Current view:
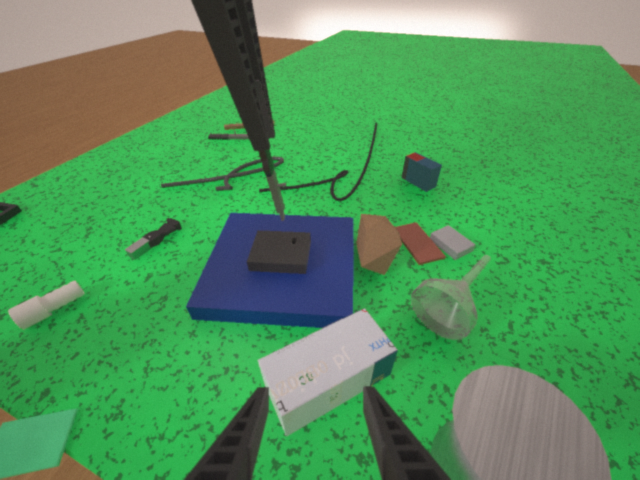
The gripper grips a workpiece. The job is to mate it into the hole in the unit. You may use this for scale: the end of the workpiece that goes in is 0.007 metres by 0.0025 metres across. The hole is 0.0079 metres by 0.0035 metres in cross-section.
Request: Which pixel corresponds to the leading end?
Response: (283,218)
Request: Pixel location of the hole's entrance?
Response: (294,240)
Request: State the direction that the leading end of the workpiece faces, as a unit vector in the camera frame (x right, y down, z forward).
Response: [0.15, 0.75, 0.64]
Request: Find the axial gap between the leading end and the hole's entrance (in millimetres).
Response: 26.9 mm
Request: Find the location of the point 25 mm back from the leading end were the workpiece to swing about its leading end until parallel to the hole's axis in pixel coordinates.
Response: (280,192)
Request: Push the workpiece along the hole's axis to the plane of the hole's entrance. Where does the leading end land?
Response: (286,242)
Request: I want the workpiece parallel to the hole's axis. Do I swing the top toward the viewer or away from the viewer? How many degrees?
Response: Toward, 2.5 degrees
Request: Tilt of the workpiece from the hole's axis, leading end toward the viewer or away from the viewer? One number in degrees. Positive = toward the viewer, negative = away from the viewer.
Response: 2.5
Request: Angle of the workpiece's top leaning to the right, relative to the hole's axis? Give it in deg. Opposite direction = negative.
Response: -7.7
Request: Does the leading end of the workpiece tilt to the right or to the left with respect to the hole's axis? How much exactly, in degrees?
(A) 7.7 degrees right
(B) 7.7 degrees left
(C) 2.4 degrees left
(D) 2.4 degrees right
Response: A
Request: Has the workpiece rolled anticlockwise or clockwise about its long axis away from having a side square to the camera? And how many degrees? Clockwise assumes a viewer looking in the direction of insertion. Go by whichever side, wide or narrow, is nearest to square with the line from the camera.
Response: Unclear from this view: probably between 41.0 degrees clockwise and 3.0 degrees anticlockwise. A closer look or another angle would help.
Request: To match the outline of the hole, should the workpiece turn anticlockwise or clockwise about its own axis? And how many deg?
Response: Unclear from this view: probably between 7.0 degrees clockwise and 37.0 degrees anticlockwise. A closer look or another angle would help.
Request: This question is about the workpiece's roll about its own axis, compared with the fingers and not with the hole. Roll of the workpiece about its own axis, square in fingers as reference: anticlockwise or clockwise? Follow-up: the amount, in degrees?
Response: Can't tell exactly from this view: somewhere between 26.0 degrees clockwise and 19.0 degrees anticlockwise. I'd look again from closer, or from another side.
